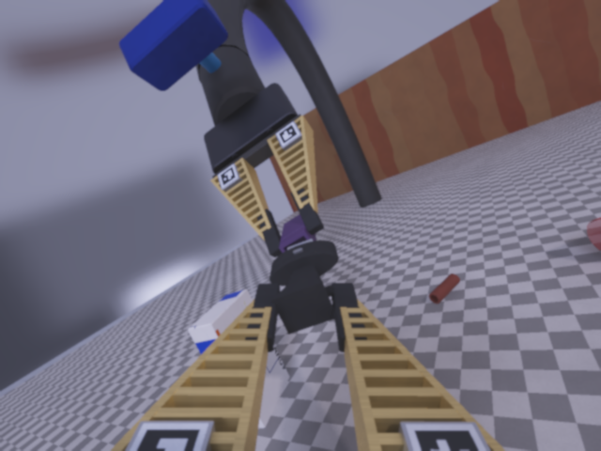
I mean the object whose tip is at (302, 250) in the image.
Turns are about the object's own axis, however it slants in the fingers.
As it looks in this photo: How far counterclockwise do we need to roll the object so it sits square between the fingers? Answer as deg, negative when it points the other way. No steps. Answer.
-21
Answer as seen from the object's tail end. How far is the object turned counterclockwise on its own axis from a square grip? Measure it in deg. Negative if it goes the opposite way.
21
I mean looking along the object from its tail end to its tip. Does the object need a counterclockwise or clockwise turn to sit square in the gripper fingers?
Clockwise
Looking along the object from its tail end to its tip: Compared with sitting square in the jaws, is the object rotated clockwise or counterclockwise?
Counterclockwise
